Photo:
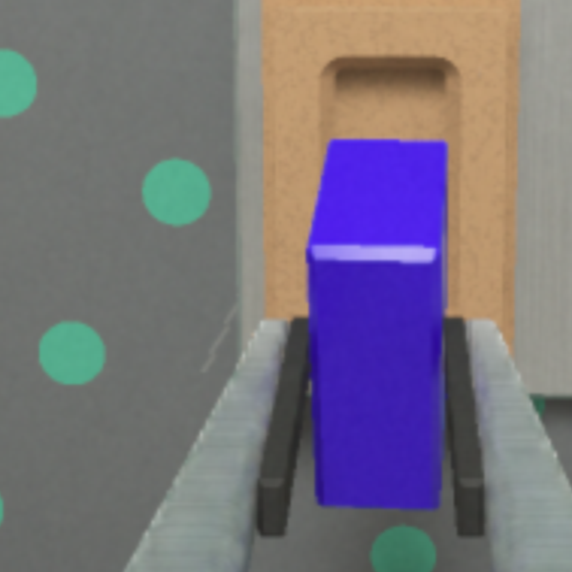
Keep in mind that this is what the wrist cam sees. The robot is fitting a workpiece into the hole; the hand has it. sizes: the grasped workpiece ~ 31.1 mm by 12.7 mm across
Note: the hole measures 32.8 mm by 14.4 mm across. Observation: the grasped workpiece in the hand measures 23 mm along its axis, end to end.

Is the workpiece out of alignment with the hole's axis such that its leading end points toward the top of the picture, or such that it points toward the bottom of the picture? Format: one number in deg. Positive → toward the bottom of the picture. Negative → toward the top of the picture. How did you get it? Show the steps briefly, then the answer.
Leading end at (390, 260)
20 mm back along its center line: (377, 369)
If it were straight, that would be at (388, 320)
The difference has a component of 51.7 px toward the bottom of the picture
At about 9.73 px/mm, that's 51.7 / 9.73 = 5.3 mm
Its rear end leans asin(5.3 / 20) = 15° that way, so its leading end points toward the top of the picture
=> -15

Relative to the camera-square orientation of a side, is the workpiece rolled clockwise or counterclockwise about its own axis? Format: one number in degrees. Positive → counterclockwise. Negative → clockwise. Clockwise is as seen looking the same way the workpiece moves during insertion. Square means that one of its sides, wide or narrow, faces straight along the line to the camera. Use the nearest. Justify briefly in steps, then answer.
Across its leading end, its midline runs from (339, 259) to (440, 262)
Square to the camera, that would run from (340, 255) to (440, 266)
So it's rolled about 6° counterclockwise
=> 6

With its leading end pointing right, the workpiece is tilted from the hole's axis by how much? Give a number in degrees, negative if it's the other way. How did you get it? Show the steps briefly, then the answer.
Leading end at (390, 260)
20 mm back along its center line: (377, 369)
If it were straight, that would be at (388, 320)
The difference has a component of 11.7 px left
At about 10.19 px/mm, that's 11.7 / 10.19 = 1.1 mm
Its rear end leans asin(1.1 / 20) = 3° that way, so its leading end points right
=> 3

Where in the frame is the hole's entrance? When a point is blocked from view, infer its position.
(389, 197)

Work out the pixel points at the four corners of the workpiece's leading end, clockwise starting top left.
(336, 141), (440, 143), (439, 372), (343, 369)

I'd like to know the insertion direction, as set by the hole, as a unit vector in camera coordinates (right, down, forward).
[0.00, -0.18, 0.98]

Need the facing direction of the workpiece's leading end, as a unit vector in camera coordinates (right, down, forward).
[0.06, -0.43, 0.90]

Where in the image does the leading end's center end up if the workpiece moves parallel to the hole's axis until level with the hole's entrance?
(391, 196)
